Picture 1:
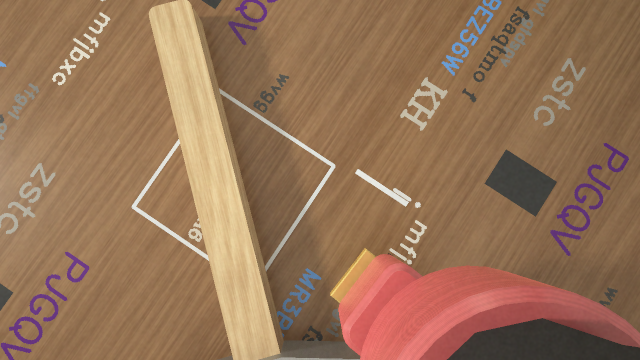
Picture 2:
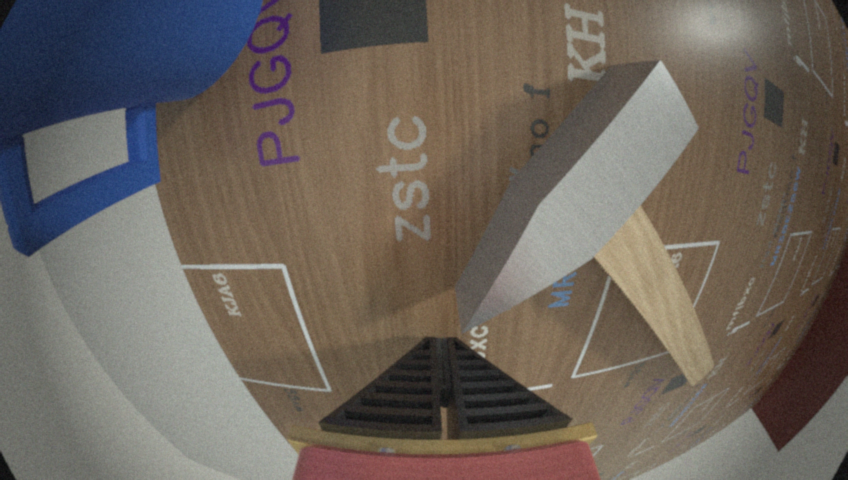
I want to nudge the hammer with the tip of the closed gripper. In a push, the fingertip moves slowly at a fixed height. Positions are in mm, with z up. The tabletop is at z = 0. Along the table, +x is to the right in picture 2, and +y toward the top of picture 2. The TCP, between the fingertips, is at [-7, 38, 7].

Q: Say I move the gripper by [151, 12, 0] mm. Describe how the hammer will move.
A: It slides, and turns counterclockwise by about 20° (seen from above).

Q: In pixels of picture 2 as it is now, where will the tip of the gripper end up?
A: [701, 300]

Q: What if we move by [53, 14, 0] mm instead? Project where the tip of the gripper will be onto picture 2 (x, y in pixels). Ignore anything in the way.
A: [565, 317]

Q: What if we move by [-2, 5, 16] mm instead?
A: [436, 371]

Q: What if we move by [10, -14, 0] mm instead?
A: [460, 368]

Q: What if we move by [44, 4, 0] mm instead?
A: [541, 336]
